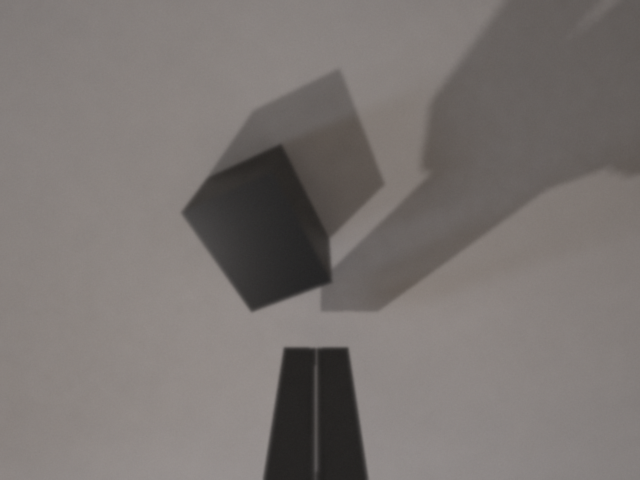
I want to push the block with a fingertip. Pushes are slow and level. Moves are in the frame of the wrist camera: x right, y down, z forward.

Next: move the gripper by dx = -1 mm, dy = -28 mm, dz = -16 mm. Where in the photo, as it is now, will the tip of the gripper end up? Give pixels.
[310, 268]

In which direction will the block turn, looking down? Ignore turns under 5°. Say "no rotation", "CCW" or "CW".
CCW
